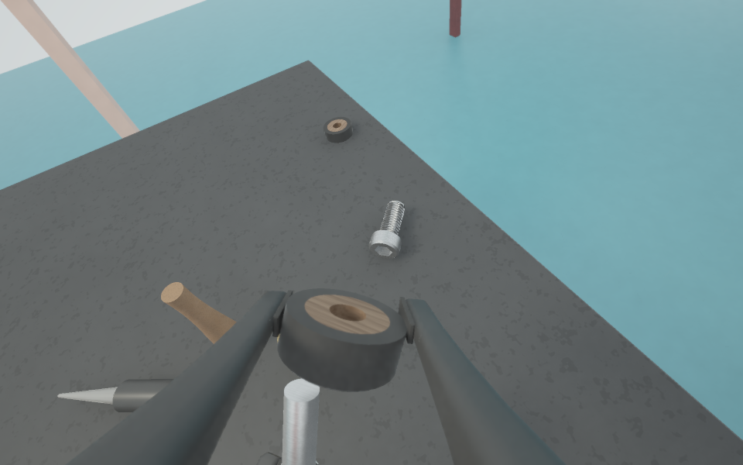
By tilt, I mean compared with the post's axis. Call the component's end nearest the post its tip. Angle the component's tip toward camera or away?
away
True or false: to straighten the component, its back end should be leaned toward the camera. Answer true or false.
true
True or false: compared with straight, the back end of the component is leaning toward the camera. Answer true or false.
false
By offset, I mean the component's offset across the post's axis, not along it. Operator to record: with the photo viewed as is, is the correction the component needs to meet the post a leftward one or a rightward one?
Leftward
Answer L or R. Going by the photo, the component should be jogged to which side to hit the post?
L
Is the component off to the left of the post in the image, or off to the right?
It's off to the right.
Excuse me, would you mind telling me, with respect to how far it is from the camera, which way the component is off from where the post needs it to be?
Too near the camera
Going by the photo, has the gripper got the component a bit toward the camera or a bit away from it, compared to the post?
A bit toward the camera, 1.4 mm.
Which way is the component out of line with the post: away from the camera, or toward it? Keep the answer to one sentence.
It is out of line toward the camera.
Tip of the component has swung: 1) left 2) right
1
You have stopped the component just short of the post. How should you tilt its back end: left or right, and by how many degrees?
Left, 9°
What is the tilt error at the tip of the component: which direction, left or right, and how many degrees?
Left, 9°
